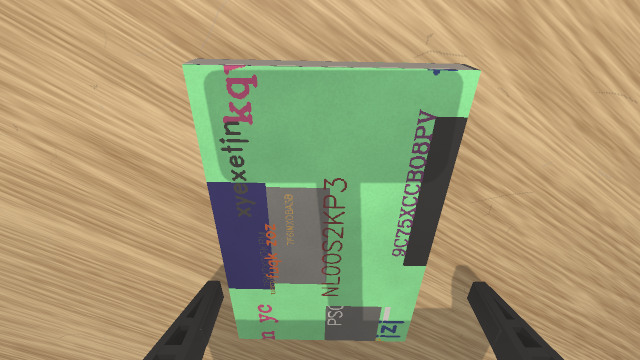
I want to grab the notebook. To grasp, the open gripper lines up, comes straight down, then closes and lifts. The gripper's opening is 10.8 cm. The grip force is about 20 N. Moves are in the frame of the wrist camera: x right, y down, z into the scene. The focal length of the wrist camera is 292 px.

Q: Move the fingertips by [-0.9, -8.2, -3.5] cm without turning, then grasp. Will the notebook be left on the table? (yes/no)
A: no

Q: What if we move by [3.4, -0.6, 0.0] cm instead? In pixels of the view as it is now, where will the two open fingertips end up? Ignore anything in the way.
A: [299, 274] and [548, 275]
